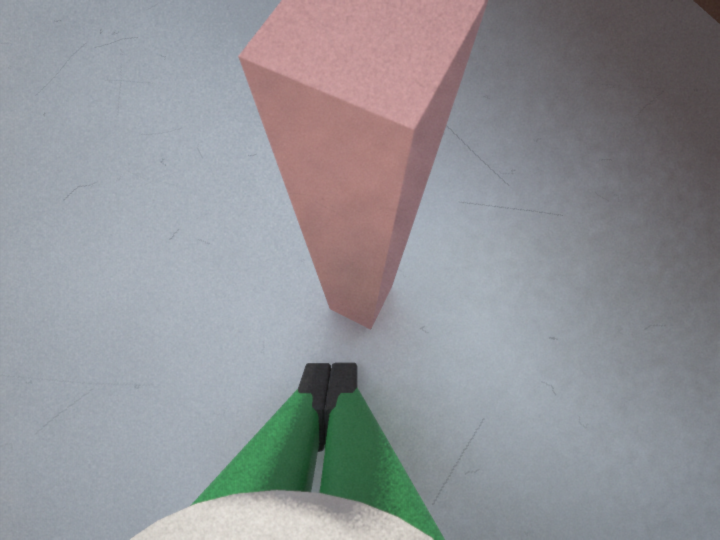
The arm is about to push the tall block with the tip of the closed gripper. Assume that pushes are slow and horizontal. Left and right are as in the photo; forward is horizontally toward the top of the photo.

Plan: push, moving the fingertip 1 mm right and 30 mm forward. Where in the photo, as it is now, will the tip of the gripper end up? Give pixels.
(335, 301)

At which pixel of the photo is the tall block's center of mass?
(363, 243)

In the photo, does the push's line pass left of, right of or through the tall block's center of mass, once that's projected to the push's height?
Left of it

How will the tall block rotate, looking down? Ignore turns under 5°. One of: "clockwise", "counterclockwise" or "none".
clockwise

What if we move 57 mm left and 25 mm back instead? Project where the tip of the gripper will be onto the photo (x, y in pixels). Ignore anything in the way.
(169, 454)
